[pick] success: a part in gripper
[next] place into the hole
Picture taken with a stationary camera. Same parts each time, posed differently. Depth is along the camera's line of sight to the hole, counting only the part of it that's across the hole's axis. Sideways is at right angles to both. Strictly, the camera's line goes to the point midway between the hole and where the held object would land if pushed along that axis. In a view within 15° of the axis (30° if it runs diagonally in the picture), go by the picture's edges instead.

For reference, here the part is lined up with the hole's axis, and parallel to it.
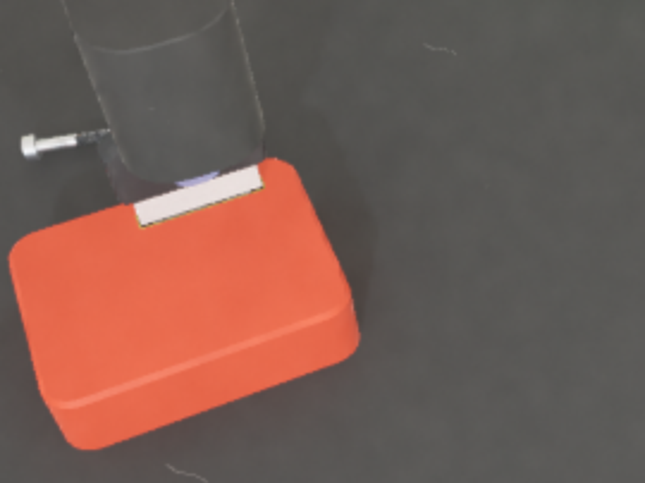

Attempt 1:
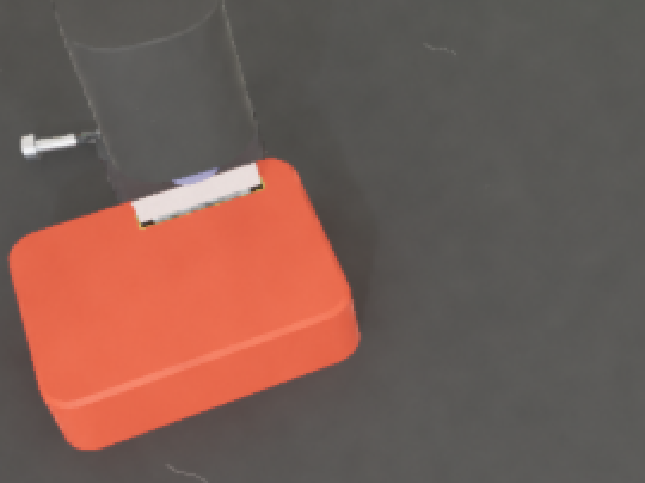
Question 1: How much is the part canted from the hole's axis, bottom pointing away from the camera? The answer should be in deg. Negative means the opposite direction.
0.2
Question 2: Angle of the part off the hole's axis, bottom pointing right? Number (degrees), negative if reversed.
0.1
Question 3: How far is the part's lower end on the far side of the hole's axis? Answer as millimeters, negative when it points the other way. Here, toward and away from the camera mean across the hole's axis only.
0.0
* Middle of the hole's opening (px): [200, 201]
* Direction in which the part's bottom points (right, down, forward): [0.02, 0.63, 0.78]

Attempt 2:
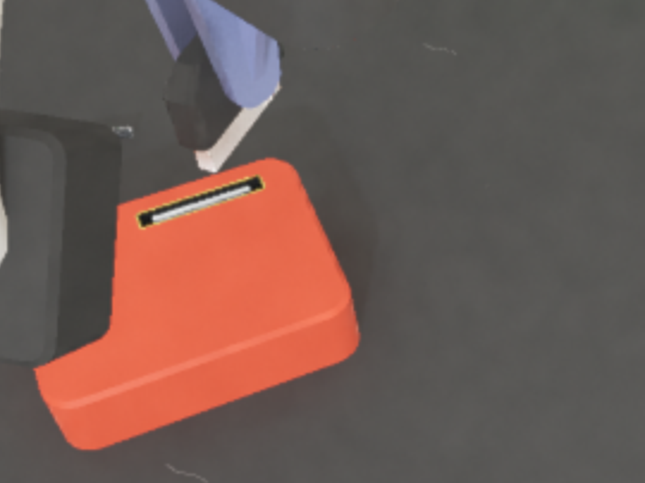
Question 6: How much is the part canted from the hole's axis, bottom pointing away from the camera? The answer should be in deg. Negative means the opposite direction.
0.9
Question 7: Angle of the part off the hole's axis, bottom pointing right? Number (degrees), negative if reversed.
0.2
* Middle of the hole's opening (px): [200, 201]
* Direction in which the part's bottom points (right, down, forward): [0.02, 0.62, 0.79]

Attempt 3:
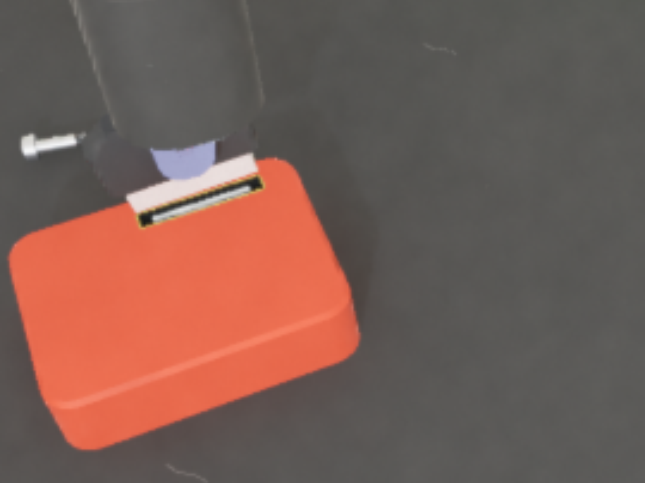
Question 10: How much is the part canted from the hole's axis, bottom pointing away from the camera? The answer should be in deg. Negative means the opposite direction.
6.3
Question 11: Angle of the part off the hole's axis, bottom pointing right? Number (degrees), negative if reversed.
6.5
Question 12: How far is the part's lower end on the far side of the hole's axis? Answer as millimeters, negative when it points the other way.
-2.8
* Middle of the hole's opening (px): [200, 201]
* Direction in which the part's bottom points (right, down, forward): [0.09, 0.51, 0.86]

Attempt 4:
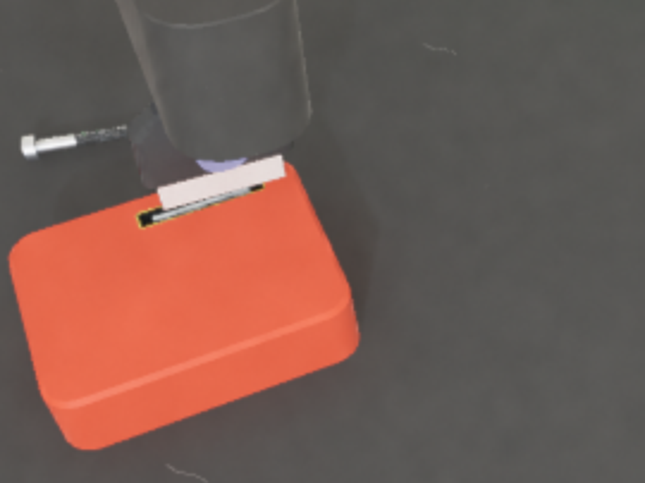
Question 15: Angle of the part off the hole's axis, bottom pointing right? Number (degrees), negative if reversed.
-3.2
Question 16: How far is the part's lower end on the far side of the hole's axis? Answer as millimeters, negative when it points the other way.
0.2
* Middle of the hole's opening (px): [200, 201]
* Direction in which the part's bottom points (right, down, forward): [-0.03, 0.64, 0.77]

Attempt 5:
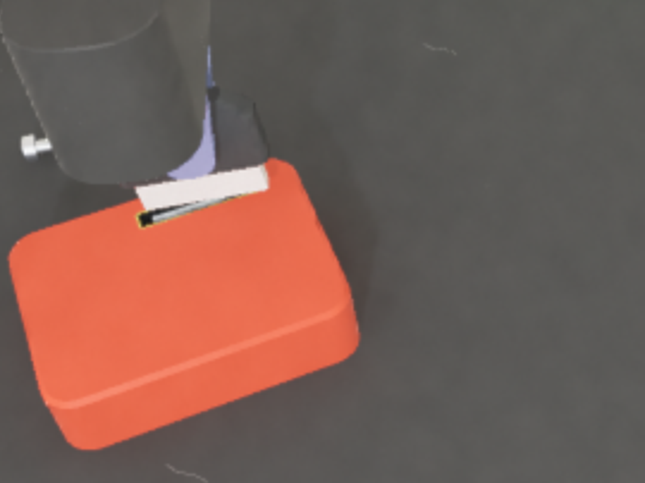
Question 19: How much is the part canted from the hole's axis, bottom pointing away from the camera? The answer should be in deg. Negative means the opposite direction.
-4.1
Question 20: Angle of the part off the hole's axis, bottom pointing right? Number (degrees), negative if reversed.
4.1
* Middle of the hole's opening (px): [200, 201]
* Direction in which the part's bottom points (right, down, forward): [0.12, 0.66, 0.75]

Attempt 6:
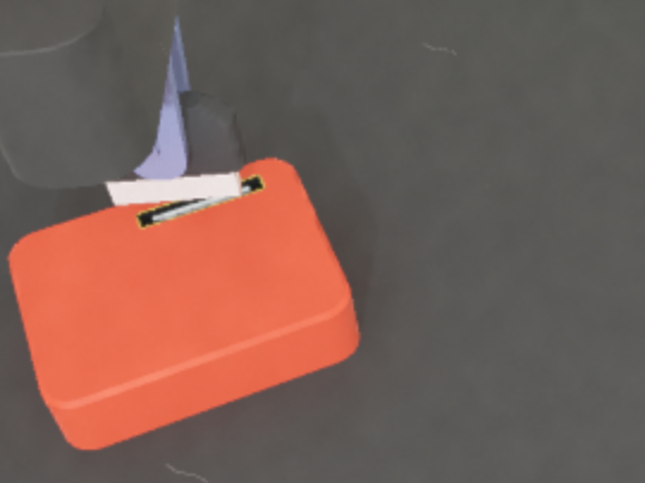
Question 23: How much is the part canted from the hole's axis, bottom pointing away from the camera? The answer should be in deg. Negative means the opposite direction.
-1.4
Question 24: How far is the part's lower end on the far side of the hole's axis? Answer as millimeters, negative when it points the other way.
-0.2
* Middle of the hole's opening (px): [200, 201]
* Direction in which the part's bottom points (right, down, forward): [0.03, 0.65, 0.76]

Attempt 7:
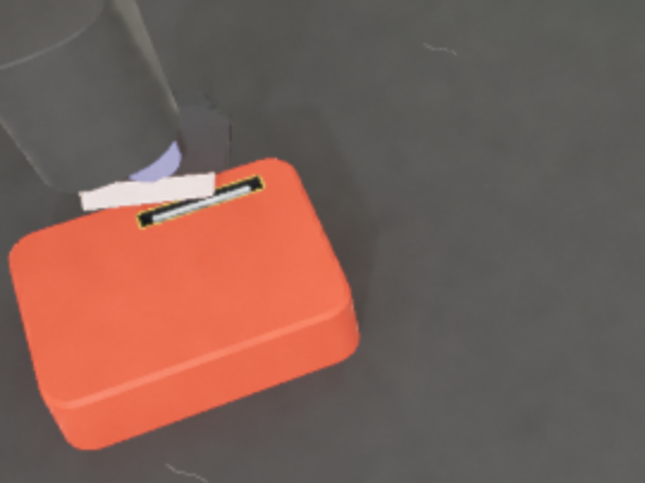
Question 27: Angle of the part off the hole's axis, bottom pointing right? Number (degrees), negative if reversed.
-16.3
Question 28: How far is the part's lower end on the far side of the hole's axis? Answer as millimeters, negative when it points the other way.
-0.3
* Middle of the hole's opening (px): [200, 201]
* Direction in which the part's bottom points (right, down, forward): [-0.24, 0.69, 0.68]
